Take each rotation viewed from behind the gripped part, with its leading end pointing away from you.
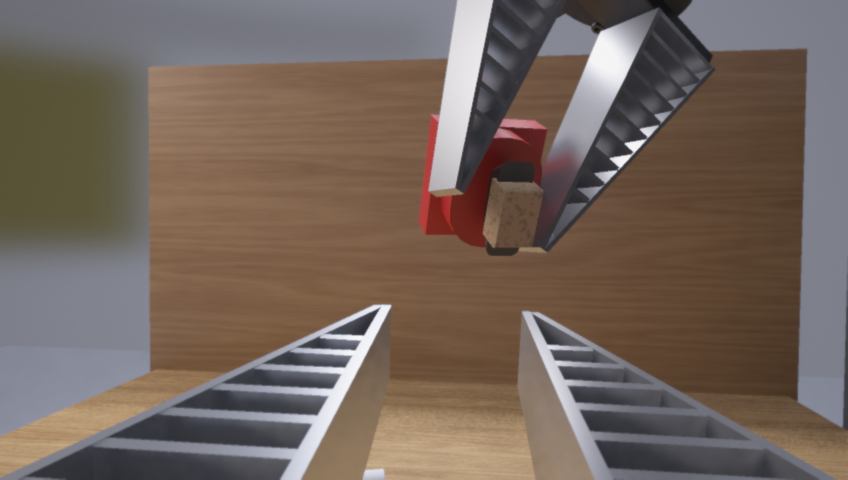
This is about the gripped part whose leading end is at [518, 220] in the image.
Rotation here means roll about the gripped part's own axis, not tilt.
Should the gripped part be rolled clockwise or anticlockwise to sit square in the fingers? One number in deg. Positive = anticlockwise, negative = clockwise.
+32

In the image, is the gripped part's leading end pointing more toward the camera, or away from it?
Toward
